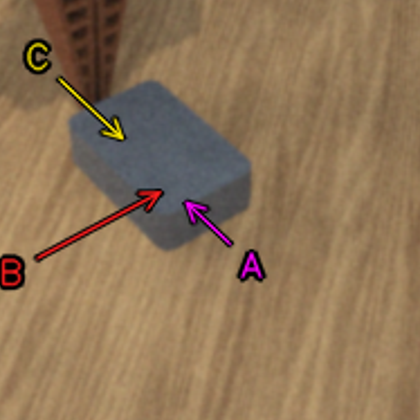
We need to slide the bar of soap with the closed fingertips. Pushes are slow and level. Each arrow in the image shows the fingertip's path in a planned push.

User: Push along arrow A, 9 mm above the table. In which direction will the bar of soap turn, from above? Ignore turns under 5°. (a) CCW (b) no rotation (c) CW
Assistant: b
